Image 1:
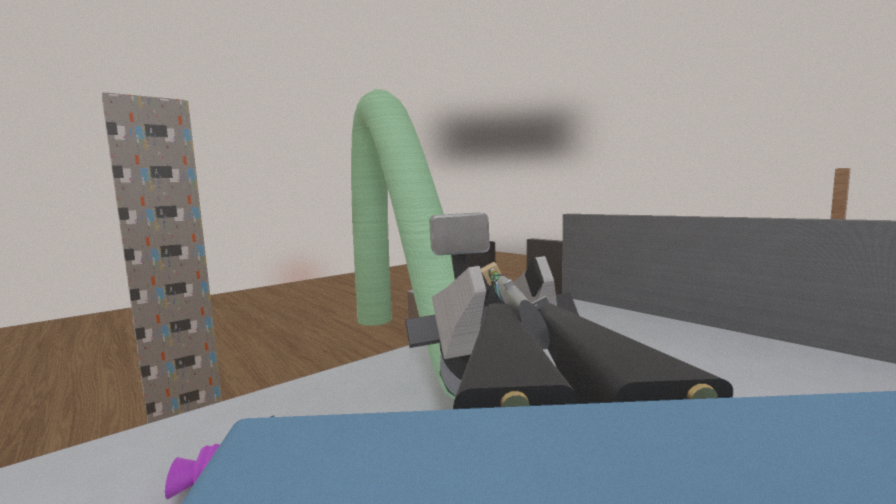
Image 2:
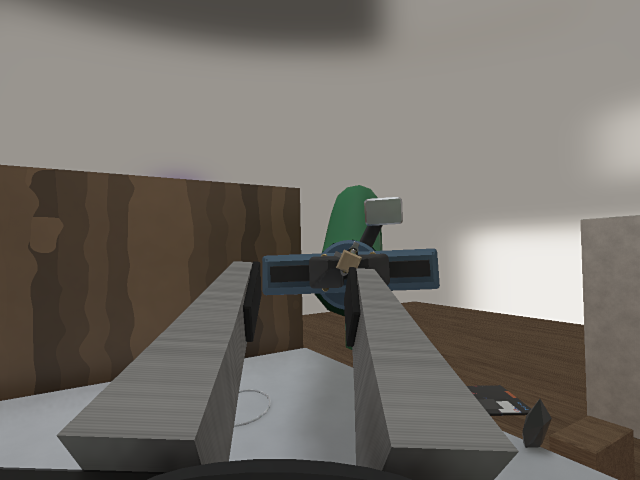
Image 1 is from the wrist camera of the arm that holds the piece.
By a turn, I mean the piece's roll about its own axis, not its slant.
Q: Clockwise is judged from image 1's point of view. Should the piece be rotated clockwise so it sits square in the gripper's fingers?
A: Yes
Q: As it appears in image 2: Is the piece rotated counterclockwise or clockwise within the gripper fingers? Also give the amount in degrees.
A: Clockwise, 26 degrees
